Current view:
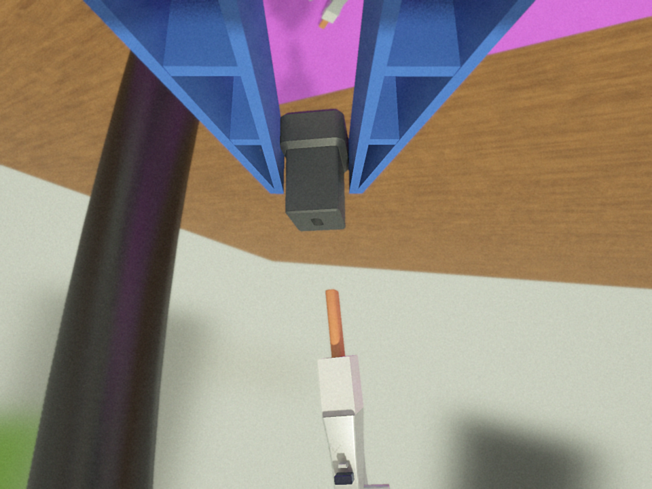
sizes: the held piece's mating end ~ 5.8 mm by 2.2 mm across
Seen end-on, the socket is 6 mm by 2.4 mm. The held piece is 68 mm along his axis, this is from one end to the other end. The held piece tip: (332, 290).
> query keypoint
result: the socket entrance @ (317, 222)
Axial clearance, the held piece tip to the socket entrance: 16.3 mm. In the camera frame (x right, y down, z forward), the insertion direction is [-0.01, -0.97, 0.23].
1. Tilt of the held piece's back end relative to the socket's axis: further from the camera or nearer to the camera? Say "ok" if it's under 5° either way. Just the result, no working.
ok
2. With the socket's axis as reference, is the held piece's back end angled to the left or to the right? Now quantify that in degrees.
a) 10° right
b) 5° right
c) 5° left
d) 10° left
b
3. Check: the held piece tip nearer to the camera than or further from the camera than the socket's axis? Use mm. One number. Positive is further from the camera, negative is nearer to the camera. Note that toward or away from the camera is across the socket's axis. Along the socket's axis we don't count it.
-2.4
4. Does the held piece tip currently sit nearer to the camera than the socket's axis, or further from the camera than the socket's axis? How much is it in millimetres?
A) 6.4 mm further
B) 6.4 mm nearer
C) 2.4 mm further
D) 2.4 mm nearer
D
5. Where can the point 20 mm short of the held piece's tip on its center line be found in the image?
(341, 387)
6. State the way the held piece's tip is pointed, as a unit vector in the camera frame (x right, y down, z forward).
[-0.10, -0.96, 0.25]
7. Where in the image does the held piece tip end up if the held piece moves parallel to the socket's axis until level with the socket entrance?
(330, 218)
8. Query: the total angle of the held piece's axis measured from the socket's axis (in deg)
5
